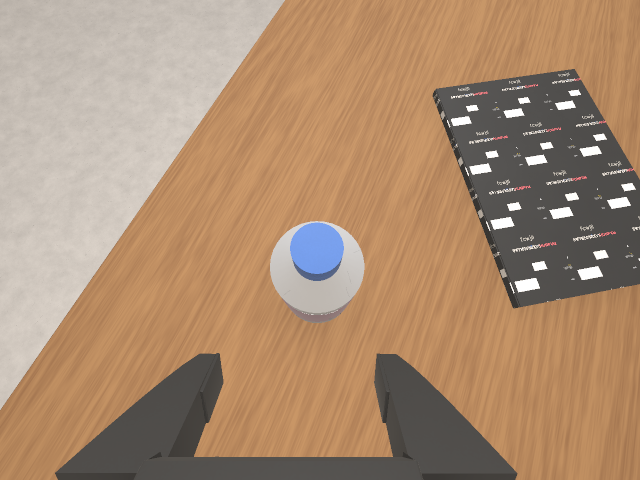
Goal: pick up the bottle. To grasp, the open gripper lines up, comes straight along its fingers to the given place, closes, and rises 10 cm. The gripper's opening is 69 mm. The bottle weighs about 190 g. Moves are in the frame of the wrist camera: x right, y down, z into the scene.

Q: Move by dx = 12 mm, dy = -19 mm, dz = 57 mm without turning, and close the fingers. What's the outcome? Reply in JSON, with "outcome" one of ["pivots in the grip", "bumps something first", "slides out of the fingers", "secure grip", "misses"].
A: {"outcome": "slides out of the fingers"}

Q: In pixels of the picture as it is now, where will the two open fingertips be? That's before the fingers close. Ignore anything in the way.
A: (269, 300) and (378, 300)

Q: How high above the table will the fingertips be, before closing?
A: 75 mm
